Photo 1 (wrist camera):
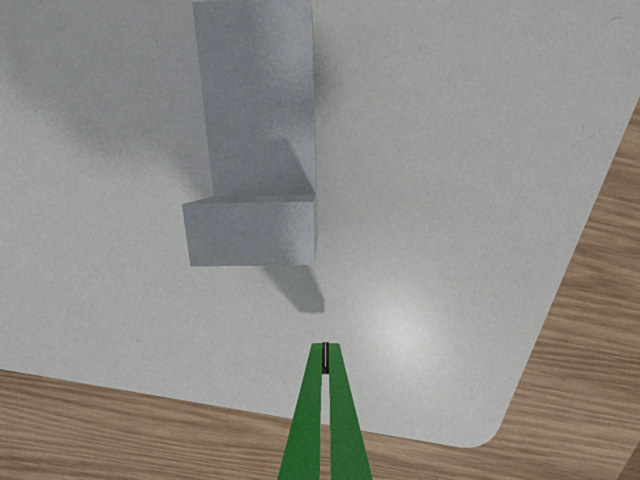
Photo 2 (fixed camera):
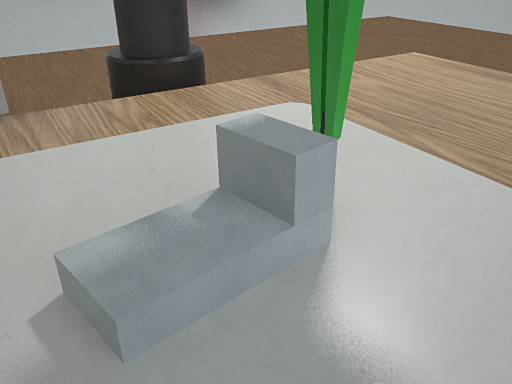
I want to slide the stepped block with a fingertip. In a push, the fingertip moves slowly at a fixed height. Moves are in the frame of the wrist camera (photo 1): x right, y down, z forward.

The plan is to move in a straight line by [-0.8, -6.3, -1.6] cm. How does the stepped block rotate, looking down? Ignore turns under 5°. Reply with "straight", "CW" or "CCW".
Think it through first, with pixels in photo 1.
The push goes from [325, 347] to [308, 209].
In photo 1, it goes mostly up.
The center of mass is at [263, 160].
The push's line passes right of the center of mass.
Pushing up, right of the center of mass, turns it counterclockwise.
Answer: CCW
